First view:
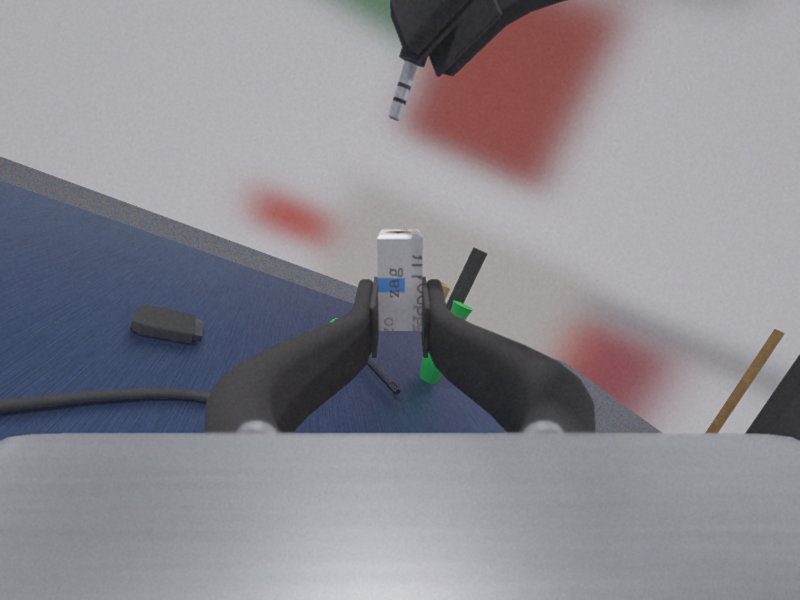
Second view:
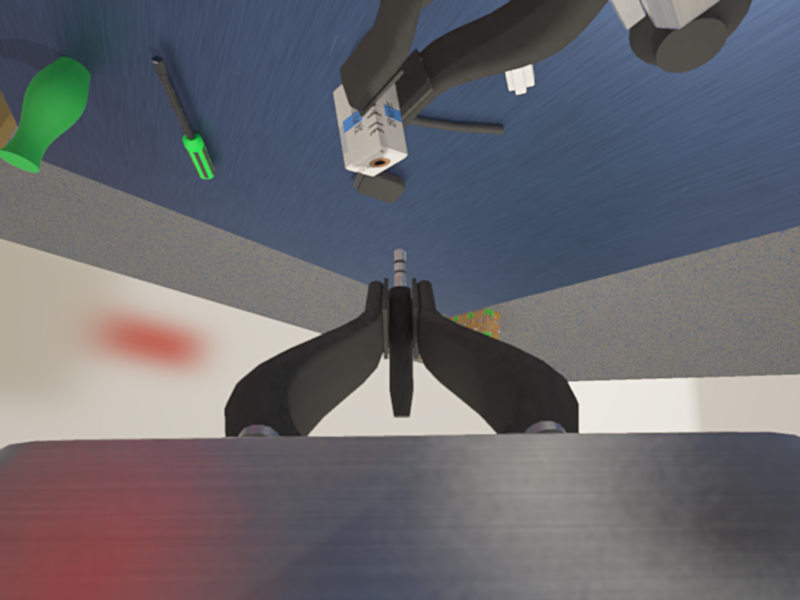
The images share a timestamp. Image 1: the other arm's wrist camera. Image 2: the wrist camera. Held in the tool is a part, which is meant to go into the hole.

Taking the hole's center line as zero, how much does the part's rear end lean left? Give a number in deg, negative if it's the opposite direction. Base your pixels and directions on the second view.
+8
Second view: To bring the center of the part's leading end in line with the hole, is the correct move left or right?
left
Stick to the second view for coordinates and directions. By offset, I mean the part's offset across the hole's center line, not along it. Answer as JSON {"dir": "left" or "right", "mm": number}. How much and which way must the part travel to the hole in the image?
{"dir": "left", "mm": 1.6}
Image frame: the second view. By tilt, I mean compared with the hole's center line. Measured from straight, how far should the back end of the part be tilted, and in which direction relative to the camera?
19°, away from the camera
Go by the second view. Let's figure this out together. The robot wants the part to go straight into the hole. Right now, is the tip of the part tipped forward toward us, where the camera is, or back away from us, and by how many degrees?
Back away from us, 19 degrees.
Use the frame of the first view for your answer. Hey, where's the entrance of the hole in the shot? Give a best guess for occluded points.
(398, 232)
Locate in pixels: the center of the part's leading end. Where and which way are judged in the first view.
(393, 119)
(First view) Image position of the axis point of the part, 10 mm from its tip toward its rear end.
(406, 78)
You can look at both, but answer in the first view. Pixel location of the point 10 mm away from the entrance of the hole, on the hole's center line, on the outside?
(398, 196)
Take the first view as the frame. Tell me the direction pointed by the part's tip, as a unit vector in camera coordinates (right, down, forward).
[-0.33, 0.87, 0.36]
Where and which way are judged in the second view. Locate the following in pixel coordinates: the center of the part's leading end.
(399, 250)
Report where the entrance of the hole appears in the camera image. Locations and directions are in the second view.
(379, 162)
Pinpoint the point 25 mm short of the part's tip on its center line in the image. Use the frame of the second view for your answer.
(400, 324)
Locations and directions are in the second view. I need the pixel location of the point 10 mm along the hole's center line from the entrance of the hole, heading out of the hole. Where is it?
(384, 192)
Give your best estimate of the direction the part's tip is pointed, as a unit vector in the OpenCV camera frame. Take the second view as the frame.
[-0.01, -0.92, 0.40]
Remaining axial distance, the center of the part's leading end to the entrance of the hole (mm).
29.5 mm
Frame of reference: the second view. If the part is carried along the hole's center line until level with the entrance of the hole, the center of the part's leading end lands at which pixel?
(384, 162)
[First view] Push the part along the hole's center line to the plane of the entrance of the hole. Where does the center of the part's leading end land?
(394, 232)
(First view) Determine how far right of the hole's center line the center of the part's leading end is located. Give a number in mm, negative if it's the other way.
-1.2
